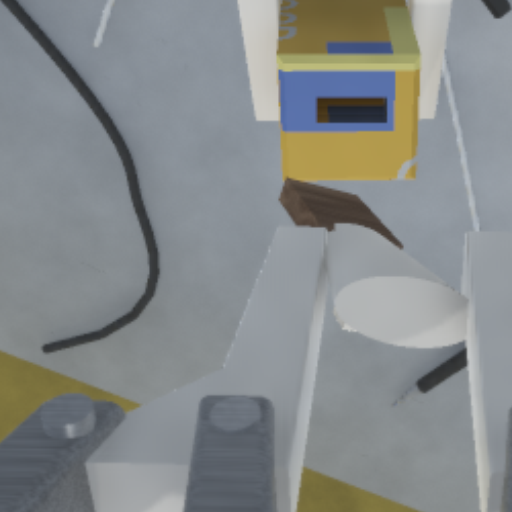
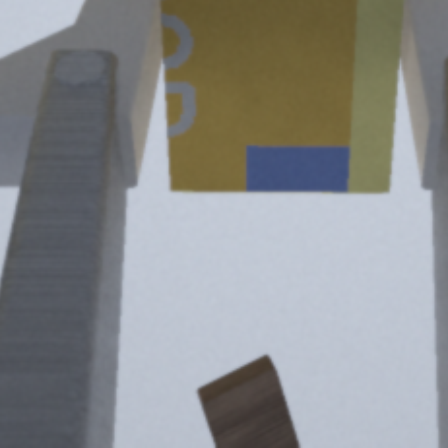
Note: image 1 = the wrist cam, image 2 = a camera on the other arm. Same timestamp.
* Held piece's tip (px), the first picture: (317, 196)
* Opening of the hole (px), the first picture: (351, 110)
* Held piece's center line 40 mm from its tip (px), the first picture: (403, 304)
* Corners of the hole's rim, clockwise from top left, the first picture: (316, 97), (387, 97), (386, 122), (316, 122)
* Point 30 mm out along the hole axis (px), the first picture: (358, 180)
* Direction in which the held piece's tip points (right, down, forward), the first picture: [-0.34, -0.38, 0.86]
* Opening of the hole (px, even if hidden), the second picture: (283, 145)
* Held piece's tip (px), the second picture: (235, 378)
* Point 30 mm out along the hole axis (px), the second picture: (281, 303)
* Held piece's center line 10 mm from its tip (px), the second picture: (252, 429)
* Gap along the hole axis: 41.8 mm
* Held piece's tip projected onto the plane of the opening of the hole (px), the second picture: (232, 161)
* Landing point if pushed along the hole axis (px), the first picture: (316, 93)
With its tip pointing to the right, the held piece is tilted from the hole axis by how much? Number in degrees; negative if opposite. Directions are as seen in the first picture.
-15
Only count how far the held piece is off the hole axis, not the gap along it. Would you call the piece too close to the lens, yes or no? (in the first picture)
Yes
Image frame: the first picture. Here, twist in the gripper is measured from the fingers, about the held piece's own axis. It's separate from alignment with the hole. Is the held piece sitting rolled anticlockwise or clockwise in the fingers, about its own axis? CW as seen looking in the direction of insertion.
Clockwise
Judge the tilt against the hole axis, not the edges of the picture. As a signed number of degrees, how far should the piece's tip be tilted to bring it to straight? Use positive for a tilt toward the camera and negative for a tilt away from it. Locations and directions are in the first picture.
+8°
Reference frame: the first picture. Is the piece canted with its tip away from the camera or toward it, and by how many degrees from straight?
Tip away from the camera, 8°
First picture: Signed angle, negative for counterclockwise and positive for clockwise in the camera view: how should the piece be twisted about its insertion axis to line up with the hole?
-21°
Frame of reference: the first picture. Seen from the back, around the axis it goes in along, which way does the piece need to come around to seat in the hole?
Counterclockwise
